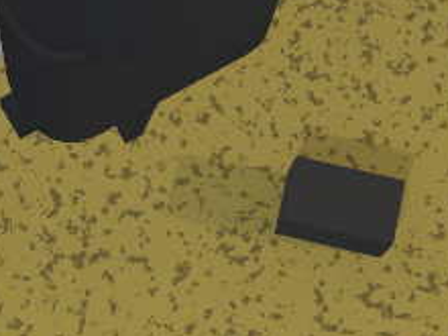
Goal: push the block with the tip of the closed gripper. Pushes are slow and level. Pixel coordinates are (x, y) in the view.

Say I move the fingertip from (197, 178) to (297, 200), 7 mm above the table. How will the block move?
It slides along with almost no turn.
